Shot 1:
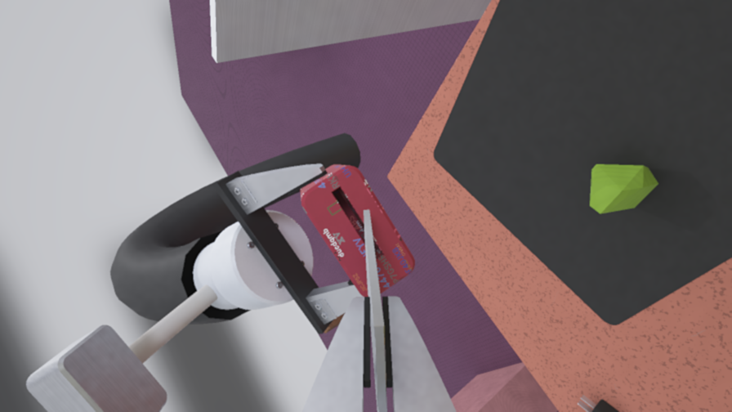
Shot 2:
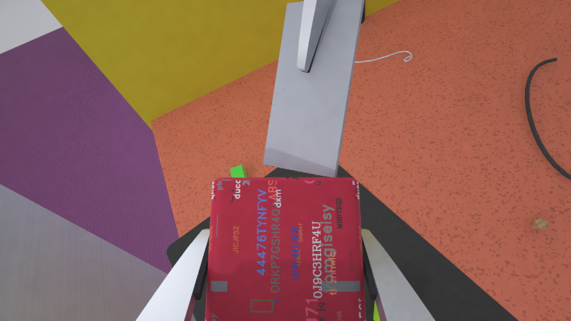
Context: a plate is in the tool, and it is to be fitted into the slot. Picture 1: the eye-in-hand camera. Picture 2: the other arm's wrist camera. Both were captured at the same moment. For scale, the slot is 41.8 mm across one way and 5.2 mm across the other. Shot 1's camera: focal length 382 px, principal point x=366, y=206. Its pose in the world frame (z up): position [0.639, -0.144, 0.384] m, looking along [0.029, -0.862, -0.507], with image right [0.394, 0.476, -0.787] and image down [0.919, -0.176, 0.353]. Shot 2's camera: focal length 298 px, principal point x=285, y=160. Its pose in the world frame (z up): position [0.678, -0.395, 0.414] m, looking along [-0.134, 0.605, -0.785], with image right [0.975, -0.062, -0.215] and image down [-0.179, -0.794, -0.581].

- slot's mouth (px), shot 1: x=358, y=224
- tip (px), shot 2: x=297, y=171
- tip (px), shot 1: x=368, y=246
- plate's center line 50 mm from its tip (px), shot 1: x=374, y=308
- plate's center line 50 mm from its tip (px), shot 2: x=313, y=70
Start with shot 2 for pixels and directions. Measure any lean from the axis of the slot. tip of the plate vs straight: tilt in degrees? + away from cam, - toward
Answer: +15°
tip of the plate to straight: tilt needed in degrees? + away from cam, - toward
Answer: -15°
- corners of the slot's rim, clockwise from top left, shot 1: x=331, y=192, x=340, y=186, x=383, y=254, x=375, y=260
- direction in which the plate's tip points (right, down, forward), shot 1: [-0.04, -0.37, 0.93]
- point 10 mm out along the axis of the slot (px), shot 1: x=361, y=227
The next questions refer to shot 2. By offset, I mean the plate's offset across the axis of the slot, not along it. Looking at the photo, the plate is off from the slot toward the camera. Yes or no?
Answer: Yes
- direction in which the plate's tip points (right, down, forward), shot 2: [-0.15, 0.99, 0.04]
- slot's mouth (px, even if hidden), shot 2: x=275, y=182
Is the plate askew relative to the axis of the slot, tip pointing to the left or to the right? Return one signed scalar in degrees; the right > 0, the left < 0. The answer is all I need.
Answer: -9
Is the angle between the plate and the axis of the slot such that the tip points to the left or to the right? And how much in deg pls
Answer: left, 9°
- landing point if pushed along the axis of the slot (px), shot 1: x=366, y=244
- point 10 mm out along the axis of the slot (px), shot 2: x=275, y=163
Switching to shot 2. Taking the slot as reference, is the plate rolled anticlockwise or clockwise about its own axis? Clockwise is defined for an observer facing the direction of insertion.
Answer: clockwise
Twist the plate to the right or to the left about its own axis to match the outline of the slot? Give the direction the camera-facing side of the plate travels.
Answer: right
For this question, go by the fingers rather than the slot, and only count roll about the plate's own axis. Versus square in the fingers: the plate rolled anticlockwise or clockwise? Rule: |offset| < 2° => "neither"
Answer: neither
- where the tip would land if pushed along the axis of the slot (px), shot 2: x=297, y=182
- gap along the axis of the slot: 5.5 mm
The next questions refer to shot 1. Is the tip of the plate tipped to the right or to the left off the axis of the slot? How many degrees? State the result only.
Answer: right, 7°
